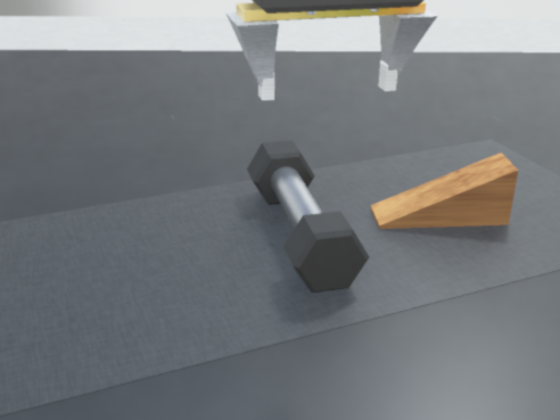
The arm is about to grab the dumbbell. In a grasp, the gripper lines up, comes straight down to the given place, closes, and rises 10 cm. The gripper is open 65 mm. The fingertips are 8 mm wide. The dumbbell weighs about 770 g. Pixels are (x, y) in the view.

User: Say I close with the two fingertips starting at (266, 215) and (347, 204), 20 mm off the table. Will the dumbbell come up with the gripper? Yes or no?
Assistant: Yes
